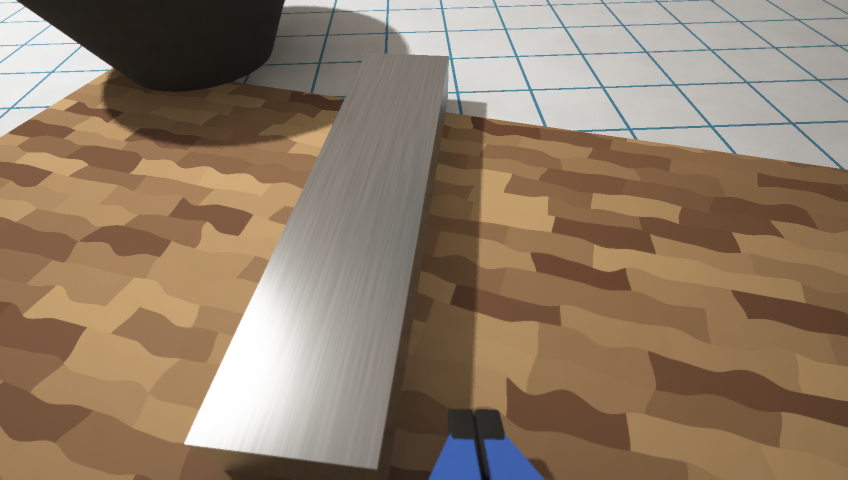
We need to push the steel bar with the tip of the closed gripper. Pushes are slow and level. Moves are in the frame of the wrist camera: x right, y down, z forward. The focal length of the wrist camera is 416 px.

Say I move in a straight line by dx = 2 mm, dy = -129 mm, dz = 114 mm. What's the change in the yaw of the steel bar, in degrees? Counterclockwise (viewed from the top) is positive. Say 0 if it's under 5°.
0

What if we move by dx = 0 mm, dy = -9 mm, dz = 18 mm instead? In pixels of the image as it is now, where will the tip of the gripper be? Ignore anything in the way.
[465, 369]
